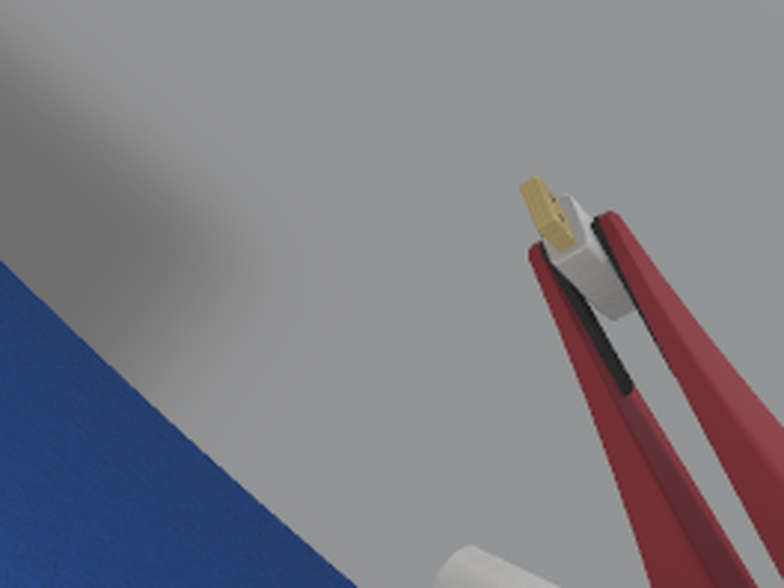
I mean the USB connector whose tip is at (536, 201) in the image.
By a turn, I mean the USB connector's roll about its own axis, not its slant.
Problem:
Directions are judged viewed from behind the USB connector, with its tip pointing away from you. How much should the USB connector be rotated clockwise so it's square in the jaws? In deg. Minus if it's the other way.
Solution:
-11
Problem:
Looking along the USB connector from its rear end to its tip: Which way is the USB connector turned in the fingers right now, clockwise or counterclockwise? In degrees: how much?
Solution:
11° clockwise
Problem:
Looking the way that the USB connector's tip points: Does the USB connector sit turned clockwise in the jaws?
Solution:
yes
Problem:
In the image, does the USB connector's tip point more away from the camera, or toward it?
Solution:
toward
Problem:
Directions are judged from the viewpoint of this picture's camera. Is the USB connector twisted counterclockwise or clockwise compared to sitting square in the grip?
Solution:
counterclockwise
